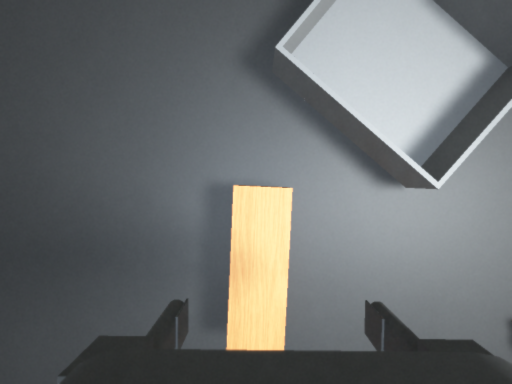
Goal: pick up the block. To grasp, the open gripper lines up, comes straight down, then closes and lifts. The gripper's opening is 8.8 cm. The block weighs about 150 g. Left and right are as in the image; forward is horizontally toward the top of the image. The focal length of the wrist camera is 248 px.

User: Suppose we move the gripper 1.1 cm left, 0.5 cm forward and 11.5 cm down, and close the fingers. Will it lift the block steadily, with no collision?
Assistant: Yes
